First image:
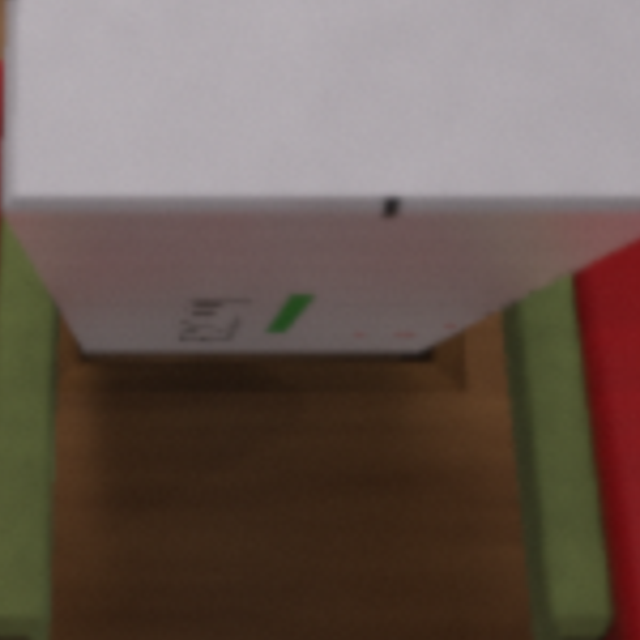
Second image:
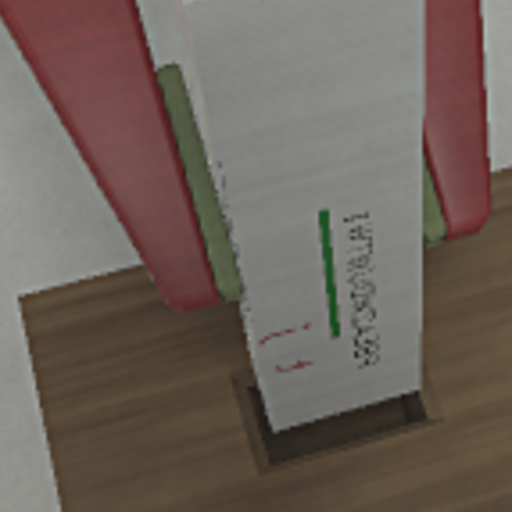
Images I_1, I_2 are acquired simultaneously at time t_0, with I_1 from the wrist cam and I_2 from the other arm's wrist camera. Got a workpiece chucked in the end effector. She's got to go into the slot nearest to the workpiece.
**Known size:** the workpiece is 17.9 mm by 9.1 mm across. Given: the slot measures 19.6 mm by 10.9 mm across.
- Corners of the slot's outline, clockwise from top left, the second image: (245, 381), (400, 337), (428, 413), (268, 460)
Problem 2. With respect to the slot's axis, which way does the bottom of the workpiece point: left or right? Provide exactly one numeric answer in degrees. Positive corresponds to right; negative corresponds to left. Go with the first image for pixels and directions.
0
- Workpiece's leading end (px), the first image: (250, 262)
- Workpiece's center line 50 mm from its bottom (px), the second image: (307, 105)
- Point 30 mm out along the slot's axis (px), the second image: (321, 261)
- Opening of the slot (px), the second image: (336, 397)
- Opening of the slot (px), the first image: (255, 258)
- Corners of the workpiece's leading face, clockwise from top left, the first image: (86, 175), (413, 175), (419, 351), (84, 351)
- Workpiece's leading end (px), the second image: (336, 378)
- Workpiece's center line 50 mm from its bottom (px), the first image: (300, 136)
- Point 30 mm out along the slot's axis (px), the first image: (280, 195)
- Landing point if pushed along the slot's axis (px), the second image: (338, 392)
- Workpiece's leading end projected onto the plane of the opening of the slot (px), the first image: (248, 268)
